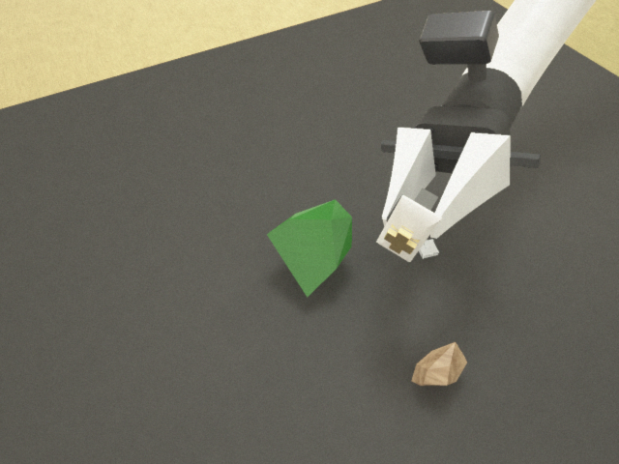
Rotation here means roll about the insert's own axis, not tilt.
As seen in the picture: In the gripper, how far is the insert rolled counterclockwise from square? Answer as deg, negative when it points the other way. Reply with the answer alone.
-29.5
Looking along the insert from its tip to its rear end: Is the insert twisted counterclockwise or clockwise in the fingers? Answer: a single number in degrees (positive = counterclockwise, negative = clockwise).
-29.5
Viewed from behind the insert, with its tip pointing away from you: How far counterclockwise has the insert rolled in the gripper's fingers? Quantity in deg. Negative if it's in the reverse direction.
29.5
